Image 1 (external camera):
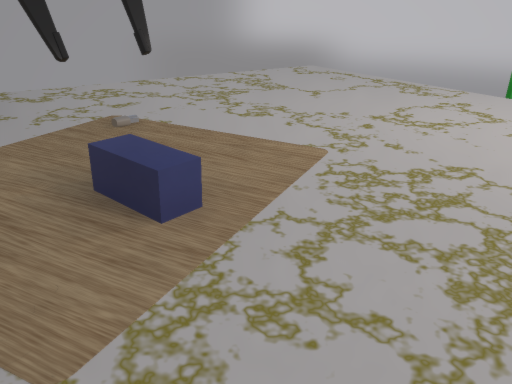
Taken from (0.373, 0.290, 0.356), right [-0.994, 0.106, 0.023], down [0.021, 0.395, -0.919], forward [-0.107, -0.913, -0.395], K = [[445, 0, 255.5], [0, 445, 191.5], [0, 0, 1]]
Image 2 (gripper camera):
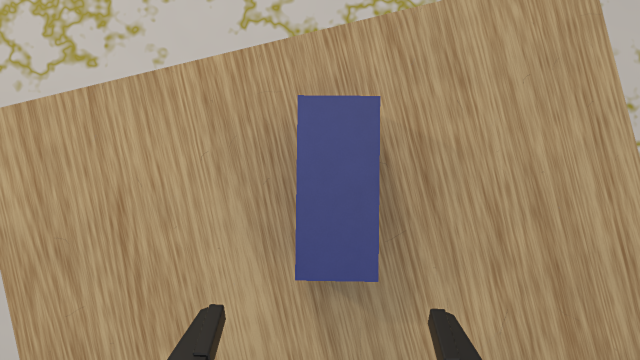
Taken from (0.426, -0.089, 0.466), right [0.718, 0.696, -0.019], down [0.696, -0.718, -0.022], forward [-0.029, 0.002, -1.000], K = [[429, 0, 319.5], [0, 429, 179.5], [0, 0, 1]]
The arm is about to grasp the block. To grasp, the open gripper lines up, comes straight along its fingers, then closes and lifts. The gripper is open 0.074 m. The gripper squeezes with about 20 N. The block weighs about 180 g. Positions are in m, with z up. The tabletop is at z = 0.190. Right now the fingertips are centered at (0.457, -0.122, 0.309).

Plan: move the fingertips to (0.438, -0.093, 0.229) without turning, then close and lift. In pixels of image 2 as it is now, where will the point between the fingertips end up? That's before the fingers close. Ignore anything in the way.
(340, 209)

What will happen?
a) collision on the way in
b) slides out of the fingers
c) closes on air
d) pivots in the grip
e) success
e

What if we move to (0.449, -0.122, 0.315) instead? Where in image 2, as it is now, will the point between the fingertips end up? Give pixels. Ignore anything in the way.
(309, 301)
